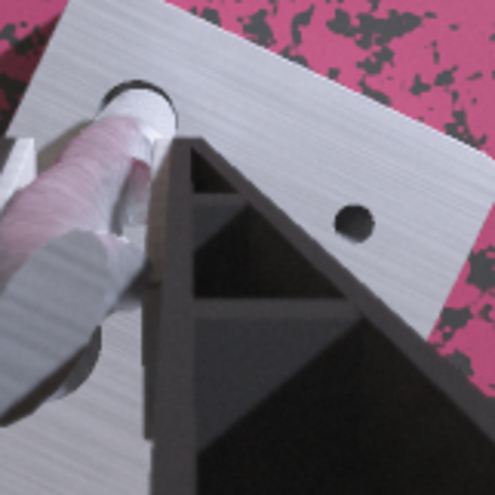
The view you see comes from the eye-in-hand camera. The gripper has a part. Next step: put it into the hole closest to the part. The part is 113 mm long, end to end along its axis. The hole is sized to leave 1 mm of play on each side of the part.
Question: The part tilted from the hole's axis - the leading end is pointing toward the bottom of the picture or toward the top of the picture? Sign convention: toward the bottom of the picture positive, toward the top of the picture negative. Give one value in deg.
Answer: 0
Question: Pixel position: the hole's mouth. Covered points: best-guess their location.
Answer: [136, 120]
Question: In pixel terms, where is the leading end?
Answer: [139, 124]
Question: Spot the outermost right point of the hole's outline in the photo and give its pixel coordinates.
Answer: [176, 120]
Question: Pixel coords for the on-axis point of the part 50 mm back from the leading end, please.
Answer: [118, 166]
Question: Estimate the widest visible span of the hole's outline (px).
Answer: 81 px
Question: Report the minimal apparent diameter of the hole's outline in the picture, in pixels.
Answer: 80 px
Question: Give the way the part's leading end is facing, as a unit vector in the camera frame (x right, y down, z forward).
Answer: [0.00, -0.03, 1.00]
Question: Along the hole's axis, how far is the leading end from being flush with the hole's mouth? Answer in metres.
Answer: Unclear from nearly end-on: roughly 0.0000 to 0.0120 m. A look from the side would help.
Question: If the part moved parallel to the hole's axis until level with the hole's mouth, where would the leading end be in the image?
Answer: [141, 120]
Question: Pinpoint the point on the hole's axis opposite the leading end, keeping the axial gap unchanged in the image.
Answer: [134, 124]
